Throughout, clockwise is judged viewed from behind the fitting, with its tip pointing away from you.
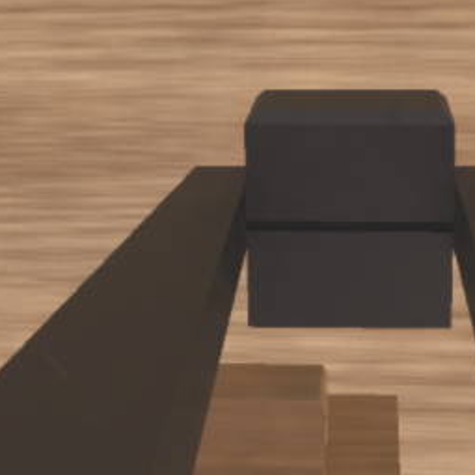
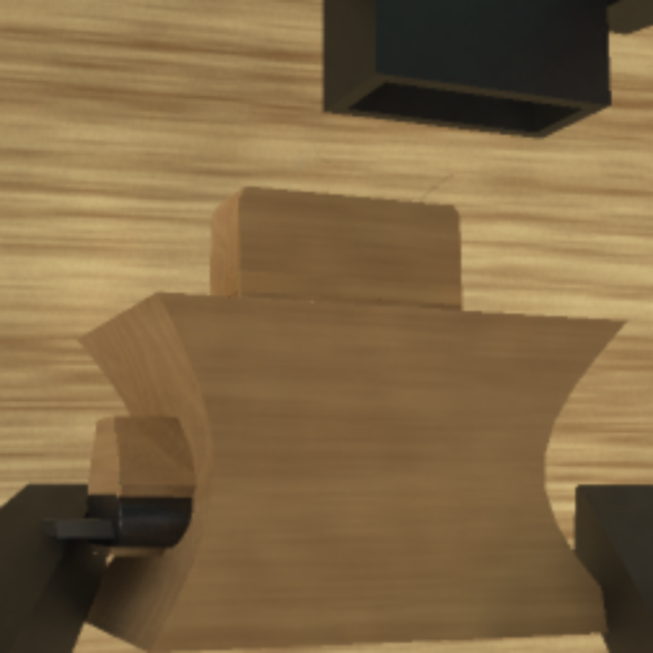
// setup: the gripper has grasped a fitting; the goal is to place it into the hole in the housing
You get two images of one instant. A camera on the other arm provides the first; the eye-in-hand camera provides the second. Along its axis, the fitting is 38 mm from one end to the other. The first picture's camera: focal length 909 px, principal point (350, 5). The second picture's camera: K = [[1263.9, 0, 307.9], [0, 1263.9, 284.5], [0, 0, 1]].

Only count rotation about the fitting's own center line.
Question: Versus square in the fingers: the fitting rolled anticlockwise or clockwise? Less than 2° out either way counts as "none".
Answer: Clockwise
